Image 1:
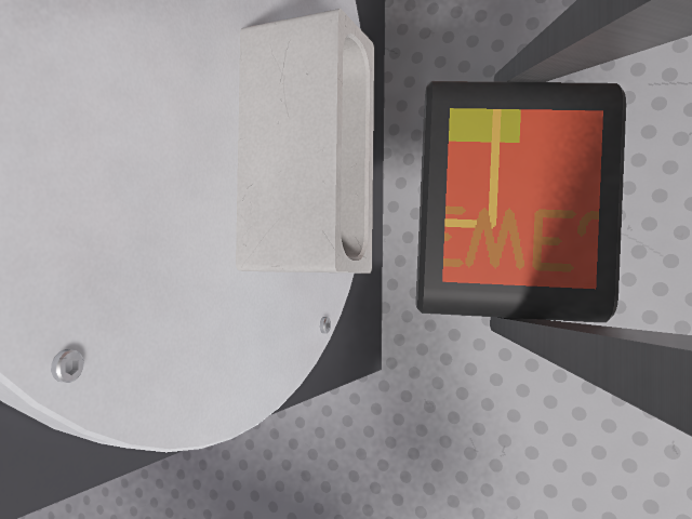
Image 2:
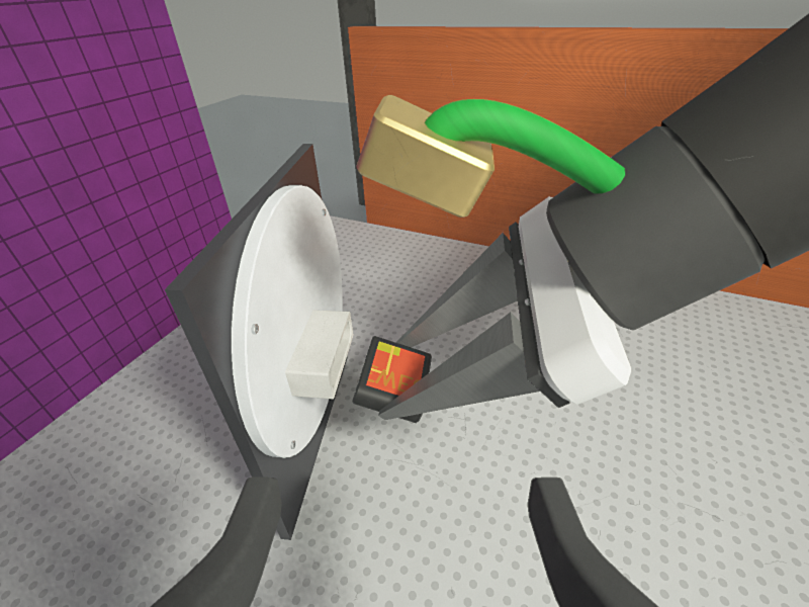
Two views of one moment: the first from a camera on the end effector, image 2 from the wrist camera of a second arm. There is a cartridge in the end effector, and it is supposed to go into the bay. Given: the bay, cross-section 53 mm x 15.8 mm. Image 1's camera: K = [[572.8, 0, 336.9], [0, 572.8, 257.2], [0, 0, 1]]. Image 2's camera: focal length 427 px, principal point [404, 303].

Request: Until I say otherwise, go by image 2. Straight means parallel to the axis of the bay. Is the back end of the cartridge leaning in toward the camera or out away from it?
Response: away

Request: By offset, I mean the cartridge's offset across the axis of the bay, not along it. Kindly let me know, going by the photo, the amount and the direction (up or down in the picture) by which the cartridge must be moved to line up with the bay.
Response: Up, 8 mm

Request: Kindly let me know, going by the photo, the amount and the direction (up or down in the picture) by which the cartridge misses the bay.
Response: Down, 8 mm

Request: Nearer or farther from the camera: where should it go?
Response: farther

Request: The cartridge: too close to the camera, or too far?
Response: Too close

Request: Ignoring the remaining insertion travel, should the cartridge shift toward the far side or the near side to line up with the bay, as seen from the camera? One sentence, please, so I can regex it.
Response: It should shift toward the far side.

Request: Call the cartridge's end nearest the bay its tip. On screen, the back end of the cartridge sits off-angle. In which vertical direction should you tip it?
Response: Up

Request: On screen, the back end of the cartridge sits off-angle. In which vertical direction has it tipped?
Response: Down

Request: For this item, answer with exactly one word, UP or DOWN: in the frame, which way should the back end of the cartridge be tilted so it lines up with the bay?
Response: UP
